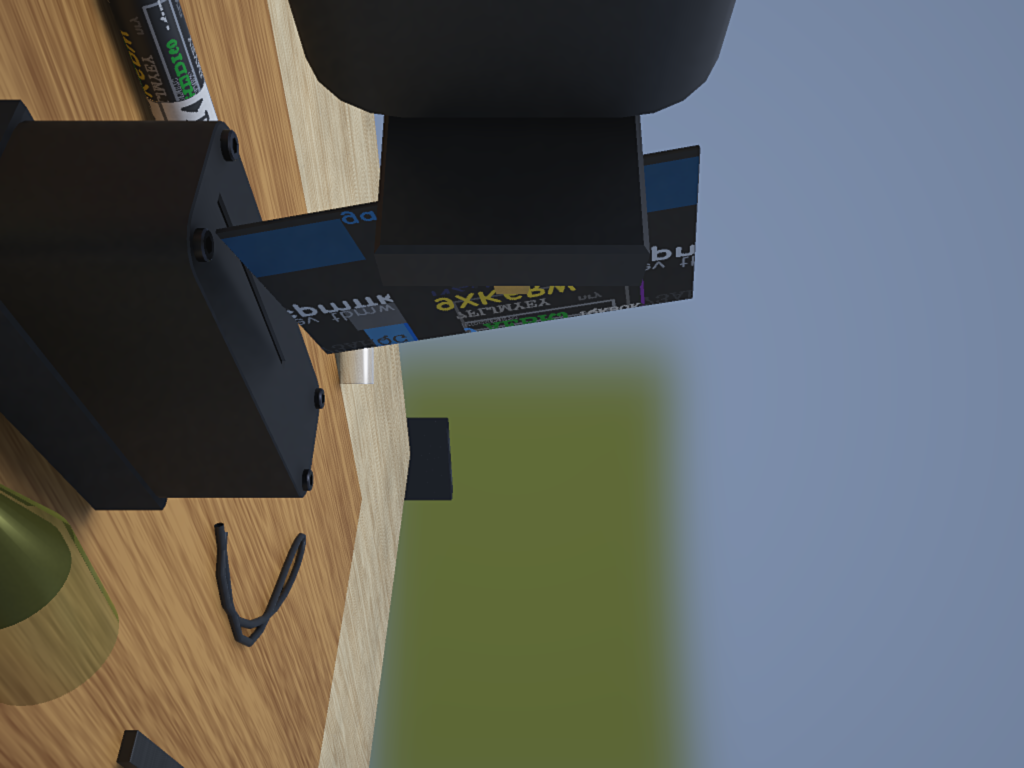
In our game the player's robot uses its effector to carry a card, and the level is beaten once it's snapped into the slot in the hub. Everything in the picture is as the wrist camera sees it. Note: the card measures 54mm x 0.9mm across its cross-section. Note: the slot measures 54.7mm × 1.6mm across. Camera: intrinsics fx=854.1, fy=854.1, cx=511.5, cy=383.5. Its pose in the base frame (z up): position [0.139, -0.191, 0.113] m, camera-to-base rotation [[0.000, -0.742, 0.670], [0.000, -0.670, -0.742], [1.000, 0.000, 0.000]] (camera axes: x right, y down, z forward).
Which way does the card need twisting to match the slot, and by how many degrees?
Clockwise, 11°

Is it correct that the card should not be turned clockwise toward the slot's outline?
No
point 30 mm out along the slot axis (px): x=395, y=292
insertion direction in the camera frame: [-1.00, 0.00, 0.00]
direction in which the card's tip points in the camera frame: [-0.98, 0.14, 0.13]
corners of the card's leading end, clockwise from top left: x=218, y=233, x=324, y=348, x=324, y=352, x=218, y=237
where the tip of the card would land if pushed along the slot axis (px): x=246, y=300

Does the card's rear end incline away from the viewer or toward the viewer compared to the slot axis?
toward
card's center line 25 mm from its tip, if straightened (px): x=398, y=300

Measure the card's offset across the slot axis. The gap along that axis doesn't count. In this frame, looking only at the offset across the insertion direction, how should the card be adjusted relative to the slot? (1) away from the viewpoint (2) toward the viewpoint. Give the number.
1
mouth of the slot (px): x=255, y=292
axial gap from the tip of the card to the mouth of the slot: 0.007 m

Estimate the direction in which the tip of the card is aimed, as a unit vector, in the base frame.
[-0.02, -0.19, -0.98]
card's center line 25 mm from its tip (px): x=394, y=281

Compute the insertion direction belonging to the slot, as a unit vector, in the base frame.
[0.00, 0.00, -1.00]

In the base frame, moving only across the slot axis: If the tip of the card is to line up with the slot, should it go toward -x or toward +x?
+x

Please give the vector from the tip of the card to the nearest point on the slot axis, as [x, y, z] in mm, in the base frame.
[6.2, -3.2, 0.0]

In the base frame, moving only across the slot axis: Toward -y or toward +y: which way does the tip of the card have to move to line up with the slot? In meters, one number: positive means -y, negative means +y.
0.003
